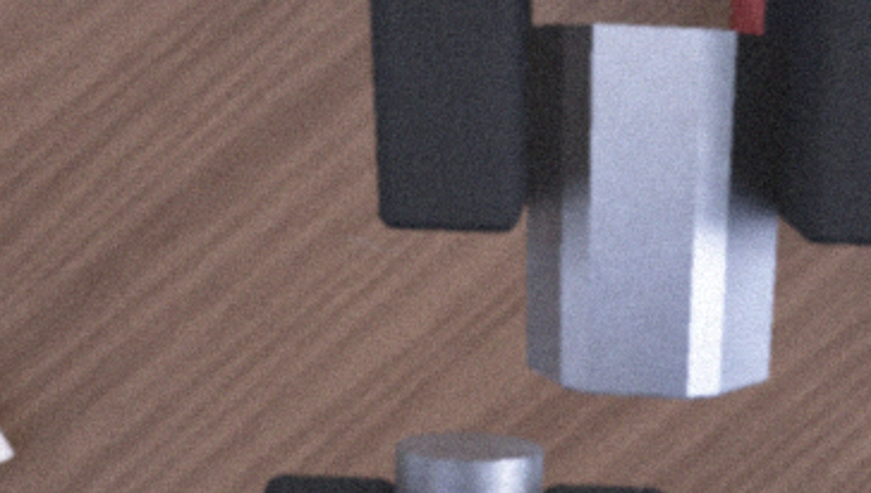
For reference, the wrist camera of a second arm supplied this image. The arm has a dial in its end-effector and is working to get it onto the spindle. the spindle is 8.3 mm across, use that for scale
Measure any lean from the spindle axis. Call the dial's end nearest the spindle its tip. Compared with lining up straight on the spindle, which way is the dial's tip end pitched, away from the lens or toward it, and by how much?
Away from the lens, 4°
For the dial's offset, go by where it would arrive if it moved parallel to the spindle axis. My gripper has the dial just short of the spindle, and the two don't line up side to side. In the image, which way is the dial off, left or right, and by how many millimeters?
Right, 11 mm
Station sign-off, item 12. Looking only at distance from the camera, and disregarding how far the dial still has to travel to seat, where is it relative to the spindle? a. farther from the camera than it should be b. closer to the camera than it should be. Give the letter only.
a
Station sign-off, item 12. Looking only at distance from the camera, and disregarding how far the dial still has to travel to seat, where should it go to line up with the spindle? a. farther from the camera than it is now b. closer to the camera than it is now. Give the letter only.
b
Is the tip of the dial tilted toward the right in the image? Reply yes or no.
yes
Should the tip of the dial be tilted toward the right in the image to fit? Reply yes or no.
no
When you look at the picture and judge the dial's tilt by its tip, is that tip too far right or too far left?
The tip is too far right.
